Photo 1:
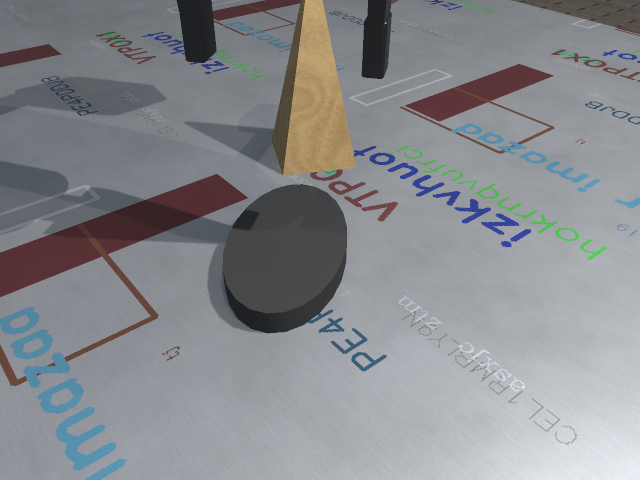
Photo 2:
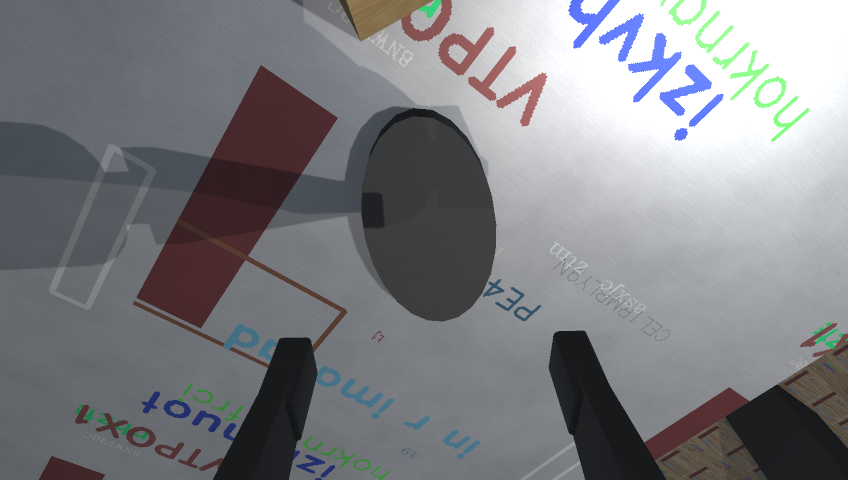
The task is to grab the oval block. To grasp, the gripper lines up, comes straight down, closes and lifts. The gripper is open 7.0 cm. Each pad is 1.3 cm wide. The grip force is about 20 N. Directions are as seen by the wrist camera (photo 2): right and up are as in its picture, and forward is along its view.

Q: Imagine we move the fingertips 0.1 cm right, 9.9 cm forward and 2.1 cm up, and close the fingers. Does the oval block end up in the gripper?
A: Yes.
